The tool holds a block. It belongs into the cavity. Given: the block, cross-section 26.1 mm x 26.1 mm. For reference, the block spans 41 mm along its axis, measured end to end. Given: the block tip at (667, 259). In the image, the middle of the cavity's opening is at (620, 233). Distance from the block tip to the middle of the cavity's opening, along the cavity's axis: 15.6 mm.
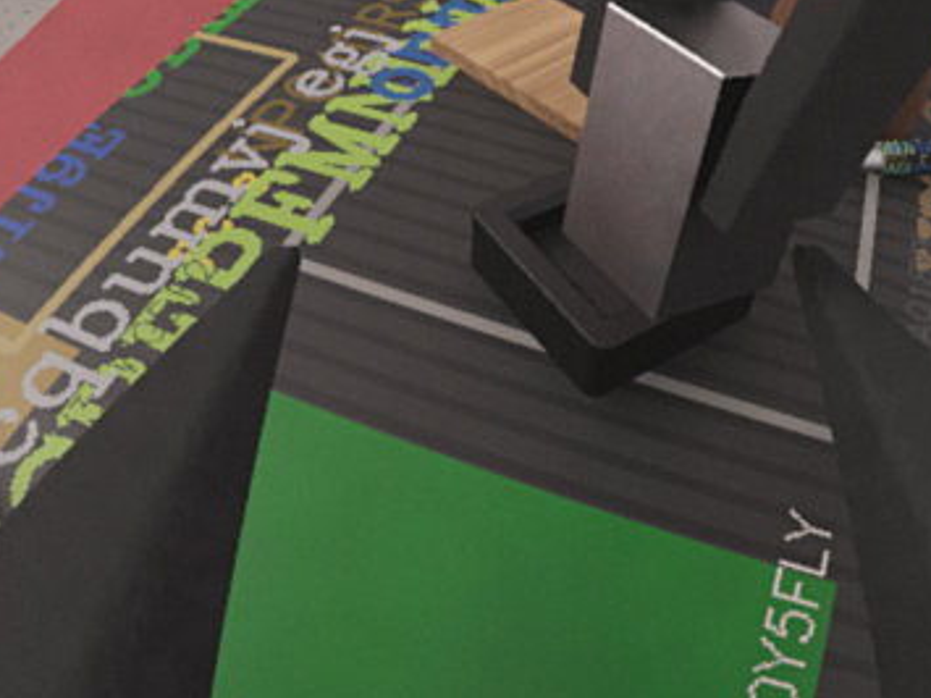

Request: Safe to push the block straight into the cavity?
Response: No. Tilt the block's tail end 2 degrees left and 11 degrees to the near side, pivoting on its bottom. Turn it 5 degrees counterclockwise, as seen from its tail end. Move the block 9.3 mm left and 21.3 mm to the far side. Then guide it straight in.
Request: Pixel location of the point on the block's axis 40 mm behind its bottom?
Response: (727, 39)
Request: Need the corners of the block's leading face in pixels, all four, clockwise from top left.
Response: (561, 231), (678, 207), (771, 287), (653, 323)
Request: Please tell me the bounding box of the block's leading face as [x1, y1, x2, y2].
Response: [561, 207, 771, 323]
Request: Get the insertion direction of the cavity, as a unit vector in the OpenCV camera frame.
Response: [-0.08, 0.70, 0.71]
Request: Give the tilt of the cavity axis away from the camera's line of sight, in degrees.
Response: 48 degrees
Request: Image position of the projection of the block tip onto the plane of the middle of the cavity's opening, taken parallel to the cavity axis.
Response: (651, 320)
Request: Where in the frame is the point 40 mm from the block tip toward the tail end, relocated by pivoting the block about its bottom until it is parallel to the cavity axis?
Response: (714, 58)
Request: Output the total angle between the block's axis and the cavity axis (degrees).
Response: 11 degrees
